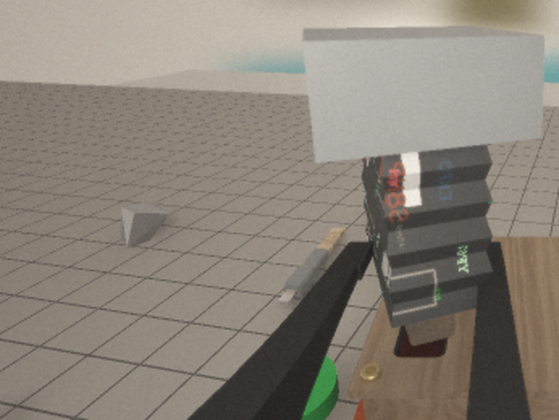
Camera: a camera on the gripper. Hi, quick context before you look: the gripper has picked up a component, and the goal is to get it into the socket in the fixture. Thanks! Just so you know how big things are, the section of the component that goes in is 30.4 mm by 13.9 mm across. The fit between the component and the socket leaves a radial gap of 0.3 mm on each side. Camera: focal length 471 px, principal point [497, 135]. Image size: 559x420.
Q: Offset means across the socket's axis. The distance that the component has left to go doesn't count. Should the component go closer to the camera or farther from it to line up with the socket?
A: Farther
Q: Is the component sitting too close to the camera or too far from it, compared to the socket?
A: Too close
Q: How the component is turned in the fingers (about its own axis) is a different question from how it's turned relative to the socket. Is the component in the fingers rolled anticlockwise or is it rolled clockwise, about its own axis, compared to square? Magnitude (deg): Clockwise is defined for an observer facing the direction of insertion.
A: anticlockwise, 21°
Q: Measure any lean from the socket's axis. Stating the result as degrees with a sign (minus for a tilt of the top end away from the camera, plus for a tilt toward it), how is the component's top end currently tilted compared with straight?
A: -2°
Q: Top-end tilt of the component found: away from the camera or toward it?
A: The top end is tilted 2° away from the camera.
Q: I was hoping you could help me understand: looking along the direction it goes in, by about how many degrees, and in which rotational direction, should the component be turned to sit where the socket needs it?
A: 21° clockwise
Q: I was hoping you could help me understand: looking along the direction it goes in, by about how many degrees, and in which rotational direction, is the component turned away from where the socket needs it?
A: 21° counterclockwise
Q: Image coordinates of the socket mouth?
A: [426, 321]
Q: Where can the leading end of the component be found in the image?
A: [422, 312]
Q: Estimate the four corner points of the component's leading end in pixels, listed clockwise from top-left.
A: [394, 293], [431, 285], [454, 335], [411, 346]
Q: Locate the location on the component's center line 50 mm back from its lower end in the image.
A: [415, 169]
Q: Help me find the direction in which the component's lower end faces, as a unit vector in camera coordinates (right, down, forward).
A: [0.00, 0.96, 0.27]
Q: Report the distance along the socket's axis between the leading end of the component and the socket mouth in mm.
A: 7 mm
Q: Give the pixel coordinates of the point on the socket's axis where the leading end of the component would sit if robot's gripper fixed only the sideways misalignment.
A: [425, 304]
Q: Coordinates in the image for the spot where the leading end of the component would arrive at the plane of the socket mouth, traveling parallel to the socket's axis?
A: [423, 330]
